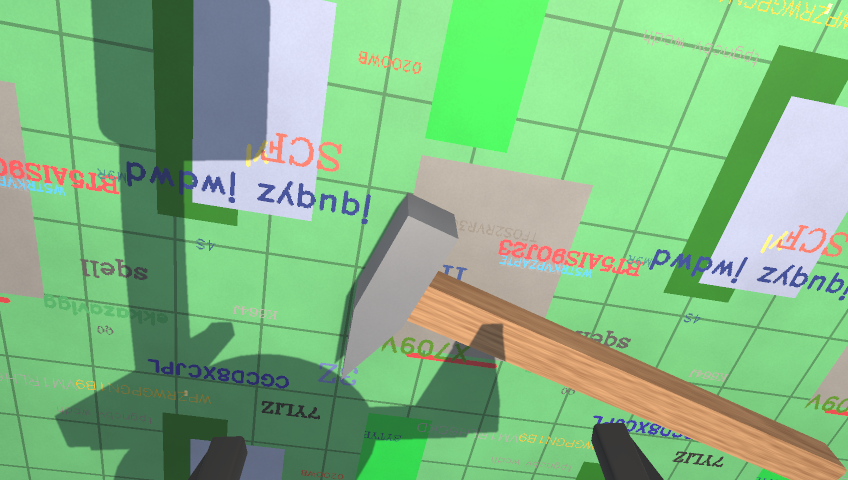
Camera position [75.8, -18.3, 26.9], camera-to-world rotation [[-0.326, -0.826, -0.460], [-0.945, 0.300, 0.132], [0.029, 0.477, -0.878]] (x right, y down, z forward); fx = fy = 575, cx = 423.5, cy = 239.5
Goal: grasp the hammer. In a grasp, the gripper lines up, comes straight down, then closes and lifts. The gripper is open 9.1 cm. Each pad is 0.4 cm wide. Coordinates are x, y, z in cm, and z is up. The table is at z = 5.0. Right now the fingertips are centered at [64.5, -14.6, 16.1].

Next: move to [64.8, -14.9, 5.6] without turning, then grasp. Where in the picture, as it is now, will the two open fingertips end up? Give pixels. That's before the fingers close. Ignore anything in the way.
[310, 240] and [527, 234]

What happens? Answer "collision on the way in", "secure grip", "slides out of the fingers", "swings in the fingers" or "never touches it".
swings in the fingers
